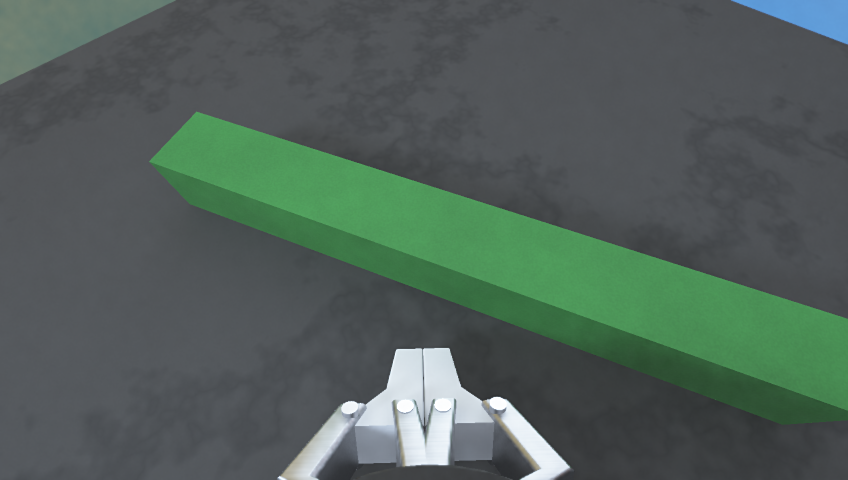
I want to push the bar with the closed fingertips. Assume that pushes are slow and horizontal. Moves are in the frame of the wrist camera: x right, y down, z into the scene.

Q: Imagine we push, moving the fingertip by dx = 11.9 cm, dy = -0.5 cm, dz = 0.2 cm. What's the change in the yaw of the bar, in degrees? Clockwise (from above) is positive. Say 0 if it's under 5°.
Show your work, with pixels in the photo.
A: The push goes from (423, 364) to (754, 348).
In the photo, it goes mostly right.
The center of mass is at (457, 251).
The push's line passes below the center of mass.
Pushing right, below the center of mass, turns it counterclockwise.
Answer: -8
